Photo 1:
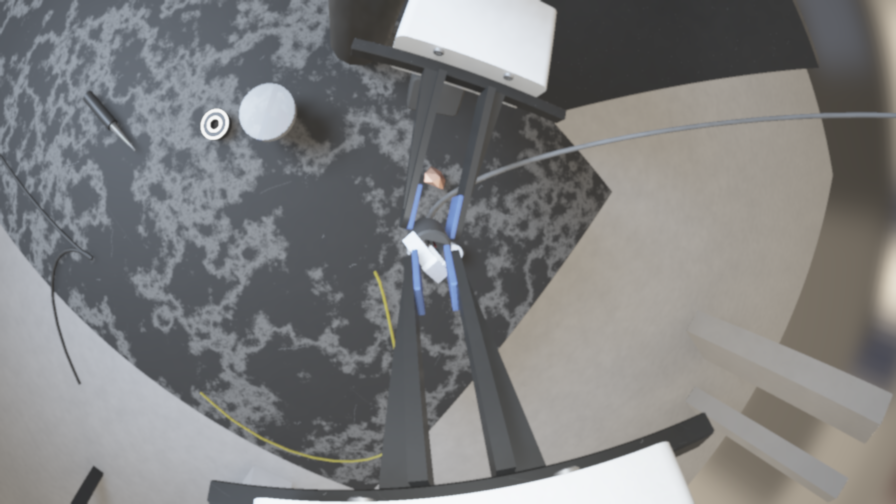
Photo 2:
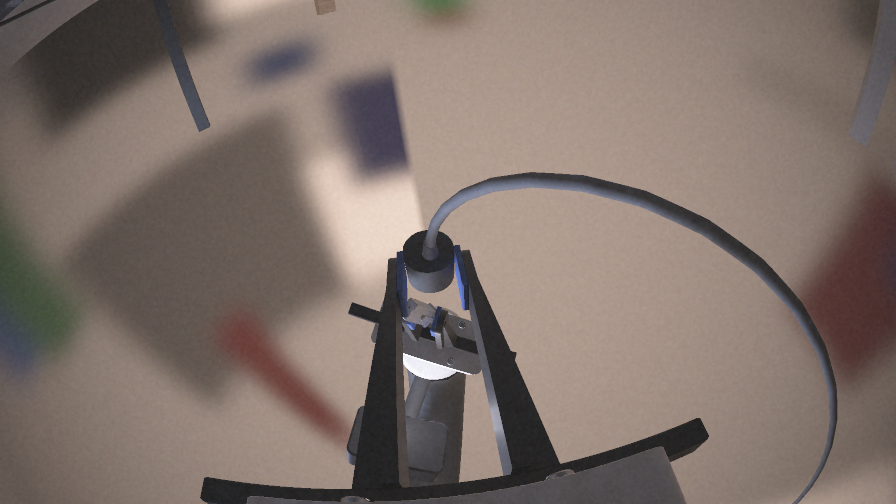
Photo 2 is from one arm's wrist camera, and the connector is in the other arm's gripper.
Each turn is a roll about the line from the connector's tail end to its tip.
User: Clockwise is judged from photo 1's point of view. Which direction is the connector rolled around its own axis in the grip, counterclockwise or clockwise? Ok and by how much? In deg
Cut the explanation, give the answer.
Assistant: Counterclockwise, 26°
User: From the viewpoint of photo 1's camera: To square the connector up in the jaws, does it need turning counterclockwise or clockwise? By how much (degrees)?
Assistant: Clockwise, 26°
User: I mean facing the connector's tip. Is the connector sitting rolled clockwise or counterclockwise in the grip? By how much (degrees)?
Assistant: Clockwise, 26°
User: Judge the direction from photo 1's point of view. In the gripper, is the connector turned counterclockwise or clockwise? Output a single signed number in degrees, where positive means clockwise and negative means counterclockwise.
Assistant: -26
